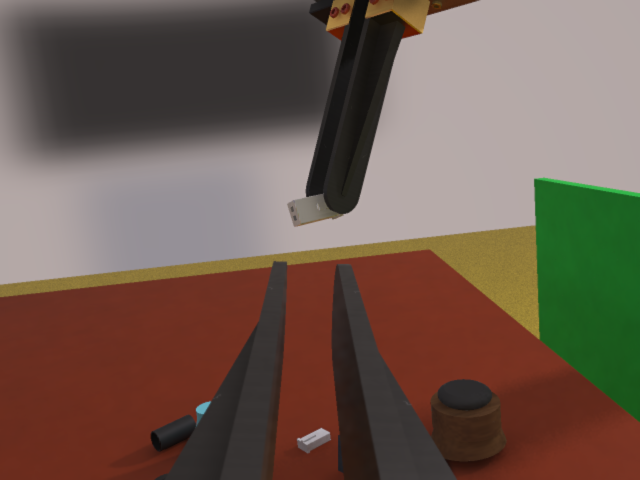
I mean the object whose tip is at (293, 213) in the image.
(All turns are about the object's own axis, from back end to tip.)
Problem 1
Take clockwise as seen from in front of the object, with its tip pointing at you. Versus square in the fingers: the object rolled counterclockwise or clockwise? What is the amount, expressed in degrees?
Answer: Counterclockwise, 18°
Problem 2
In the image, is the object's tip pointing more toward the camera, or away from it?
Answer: Toward
